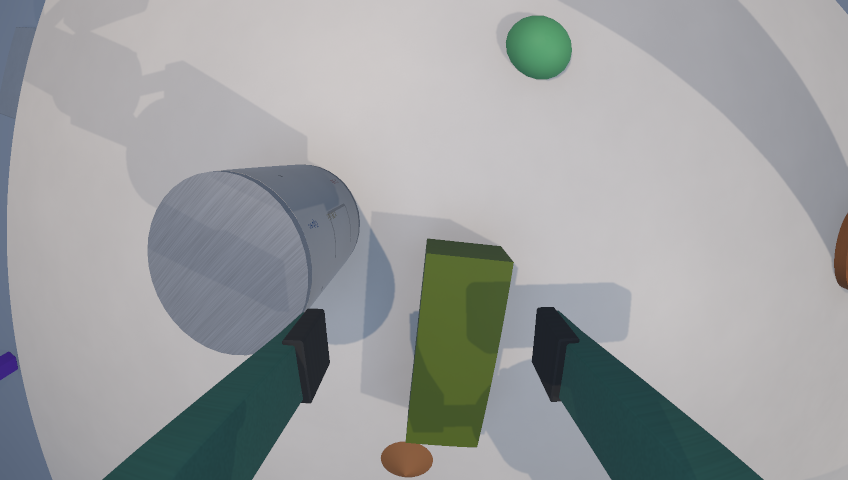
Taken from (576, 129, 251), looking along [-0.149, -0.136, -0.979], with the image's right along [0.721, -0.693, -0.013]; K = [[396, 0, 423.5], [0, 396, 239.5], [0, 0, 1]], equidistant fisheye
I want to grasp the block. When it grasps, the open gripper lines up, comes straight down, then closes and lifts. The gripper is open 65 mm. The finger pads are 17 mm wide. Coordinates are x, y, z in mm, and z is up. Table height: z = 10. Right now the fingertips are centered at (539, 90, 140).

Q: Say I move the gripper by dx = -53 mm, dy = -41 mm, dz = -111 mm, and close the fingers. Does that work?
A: No

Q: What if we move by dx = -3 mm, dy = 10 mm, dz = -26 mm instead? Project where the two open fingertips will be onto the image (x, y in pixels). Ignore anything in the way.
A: (319, 293) and (493, 293)

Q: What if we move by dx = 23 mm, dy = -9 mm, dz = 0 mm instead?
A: (398, 312) and (602, 306)

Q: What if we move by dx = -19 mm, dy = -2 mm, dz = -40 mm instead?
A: (325, 327) and (479, 327)
